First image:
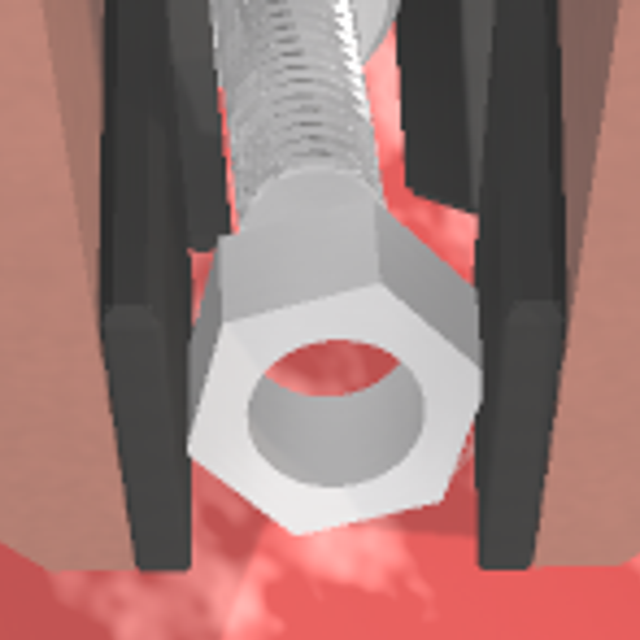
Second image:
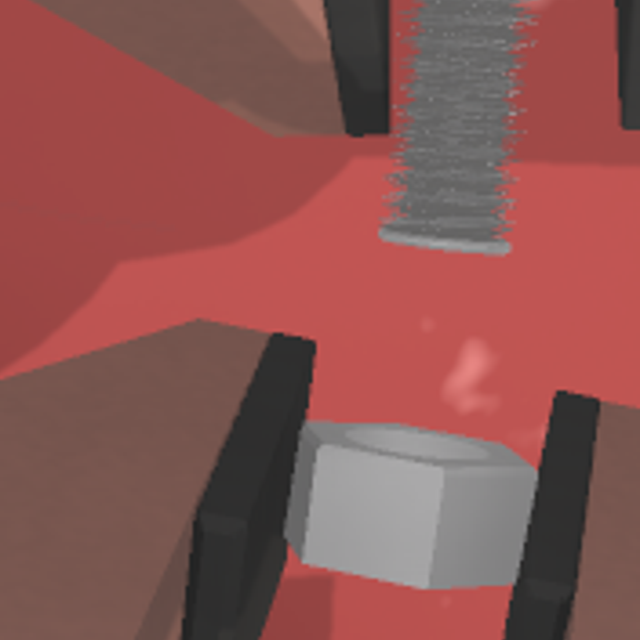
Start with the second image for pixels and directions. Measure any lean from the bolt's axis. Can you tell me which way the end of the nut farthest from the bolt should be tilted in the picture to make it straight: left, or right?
Right
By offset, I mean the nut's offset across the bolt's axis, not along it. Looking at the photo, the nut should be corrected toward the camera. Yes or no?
No
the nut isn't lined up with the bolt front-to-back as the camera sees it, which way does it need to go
back, away from the camera
